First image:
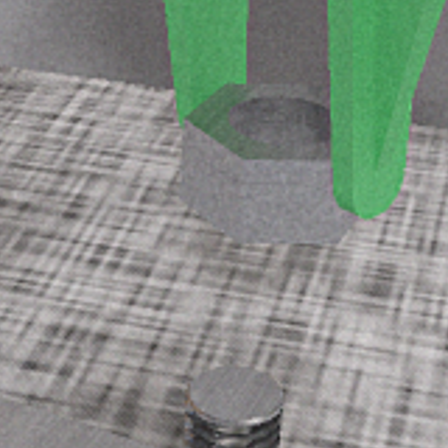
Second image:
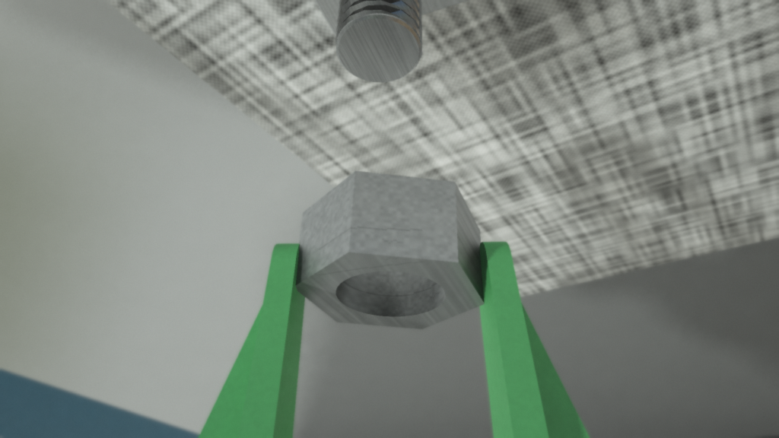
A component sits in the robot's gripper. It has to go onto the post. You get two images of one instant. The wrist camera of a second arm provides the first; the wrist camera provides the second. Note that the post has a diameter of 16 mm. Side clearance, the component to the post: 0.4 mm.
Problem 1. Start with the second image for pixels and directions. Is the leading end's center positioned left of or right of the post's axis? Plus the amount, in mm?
Right, 3.4 mm
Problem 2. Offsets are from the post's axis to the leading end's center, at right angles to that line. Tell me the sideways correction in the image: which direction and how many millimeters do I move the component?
Left, 3.4 mm
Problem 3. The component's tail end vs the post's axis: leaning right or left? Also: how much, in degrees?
Left, 0.6°
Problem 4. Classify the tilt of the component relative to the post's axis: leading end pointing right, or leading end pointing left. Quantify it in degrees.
Right, 0.6°
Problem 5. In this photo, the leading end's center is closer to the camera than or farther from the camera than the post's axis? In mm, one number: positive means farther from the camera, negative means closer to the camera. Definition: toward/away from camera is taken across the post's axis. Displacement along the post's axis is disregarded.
9.5
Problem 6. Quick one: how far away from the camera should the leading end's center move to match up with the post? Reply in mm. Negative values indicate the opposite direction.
-9.5
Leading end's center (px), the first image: (276, 202)
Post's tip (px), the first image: (234, 392)
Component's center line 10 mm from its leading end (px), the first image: (282, 142)
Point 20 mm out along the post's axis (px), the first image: (241, 285)
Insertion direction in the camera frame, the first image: [-0.05, 0.84, 0.55]
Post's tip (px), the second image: (378, 52)
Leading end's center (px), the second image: (393, 220)
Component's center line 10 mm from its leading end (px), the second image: (391, 274)
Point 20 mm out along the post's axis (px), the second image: (374, 137)
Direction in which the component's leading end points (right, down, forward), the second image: [0.03, -0.85, 0.53]
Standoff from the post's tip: 29.6 mm
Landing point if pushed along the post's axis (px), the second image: (395, 91)
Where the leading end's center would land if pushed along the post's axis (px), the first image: (263, 361)
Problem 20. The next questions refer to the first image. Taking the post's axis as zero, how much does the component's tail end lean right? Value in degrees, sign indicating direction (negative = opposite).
1.2
